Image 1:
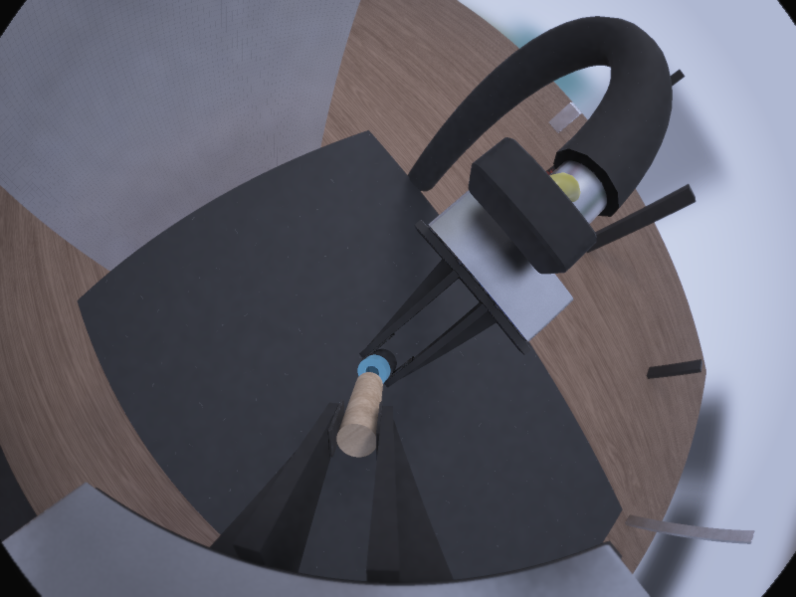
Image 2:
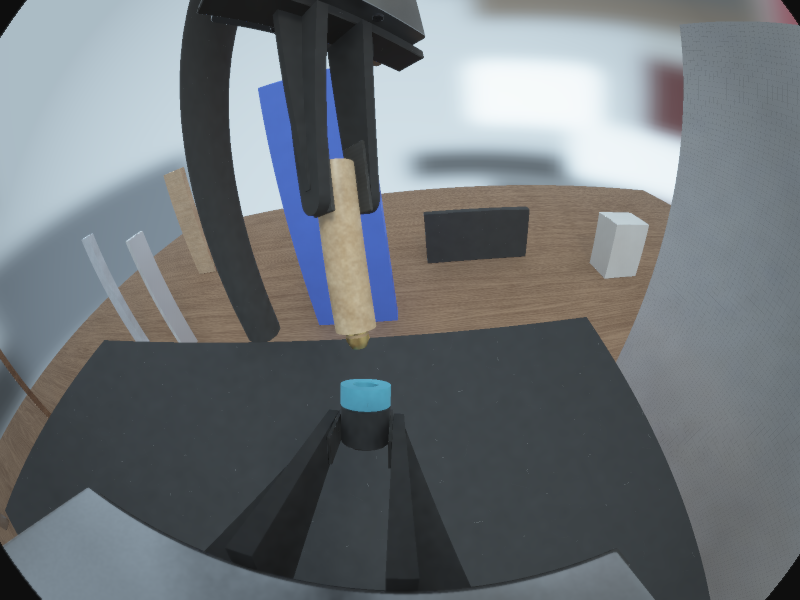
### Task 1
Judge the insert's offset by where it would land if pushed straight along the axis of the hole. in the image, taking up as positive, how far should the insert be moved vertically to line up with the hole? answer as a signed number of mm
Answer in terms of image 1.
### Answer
-1 mm

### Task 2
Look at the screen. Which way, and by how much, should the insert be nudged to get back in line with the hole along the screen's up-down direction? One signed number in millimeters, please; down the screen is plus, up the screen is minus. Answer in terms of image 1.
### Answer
+1 mm

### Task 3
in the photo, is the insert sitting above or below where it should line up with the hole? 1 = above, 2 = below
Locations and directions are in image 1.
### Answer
1

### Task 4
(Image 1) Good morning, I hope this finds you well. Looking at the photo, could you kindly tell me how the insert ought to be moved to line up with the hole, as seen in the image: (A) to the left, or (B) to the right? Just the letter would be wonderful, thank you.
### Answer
A

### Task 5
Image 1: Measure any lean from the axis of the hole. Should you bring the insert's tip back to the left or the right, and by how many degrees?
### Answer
The right, 16°

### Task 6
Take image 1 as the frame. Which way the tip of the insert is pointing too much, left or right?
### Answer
It points too much to the left.

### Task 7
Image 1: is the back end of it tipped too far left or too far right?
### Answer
right
